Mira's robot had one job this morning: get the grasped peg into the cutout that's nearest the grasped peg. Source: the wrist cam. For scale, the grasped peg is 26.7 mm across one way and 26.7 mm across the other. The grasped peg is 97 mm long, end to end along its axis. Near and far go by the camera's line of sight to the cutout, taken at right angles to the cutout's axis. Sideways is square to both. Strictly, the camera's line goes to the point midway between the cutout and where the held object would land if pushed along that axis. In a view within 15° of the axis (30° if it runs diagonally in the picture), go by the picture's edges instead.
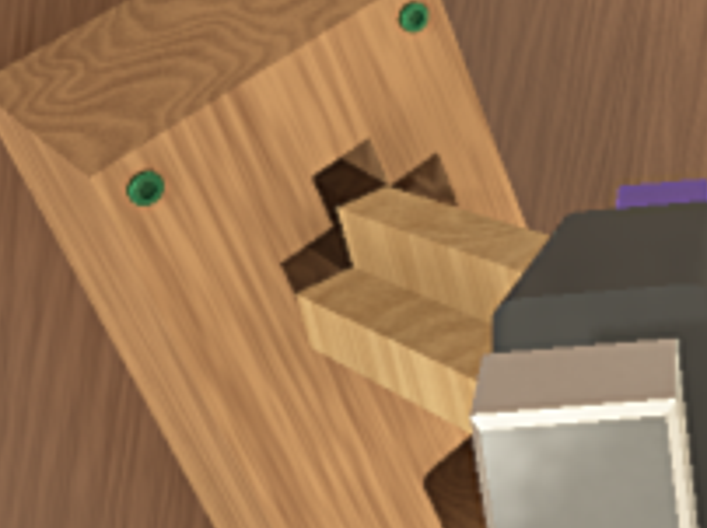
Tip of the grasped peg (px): (385, 281)
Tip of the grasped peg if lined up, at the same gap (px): (395, 246)

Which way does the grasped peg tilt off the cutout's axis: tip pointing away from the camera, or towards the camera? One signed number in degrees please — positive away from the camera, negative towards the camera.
9.9

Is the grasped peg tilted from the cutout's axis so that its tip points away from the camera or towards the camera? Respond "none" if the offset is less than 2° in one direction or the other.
Away
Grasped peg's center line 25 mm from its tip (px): (469, 316)
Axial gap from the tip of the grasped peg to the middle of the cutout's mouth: 6.4 mm

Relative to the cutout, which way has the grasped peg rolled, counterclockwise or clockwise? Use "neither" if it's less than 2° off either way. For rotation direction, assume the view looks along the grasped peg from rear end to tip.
Clockwise

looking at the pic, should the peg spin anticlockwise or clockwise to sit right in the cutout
anticlockwise
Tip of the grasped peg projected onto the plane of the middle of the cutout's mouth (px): (363, 266)

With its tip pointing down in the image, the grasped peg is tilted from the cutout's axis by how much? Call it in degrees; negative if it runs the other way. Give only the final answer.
5.4

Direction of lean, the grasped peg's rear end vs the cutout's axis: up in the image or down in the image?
Up
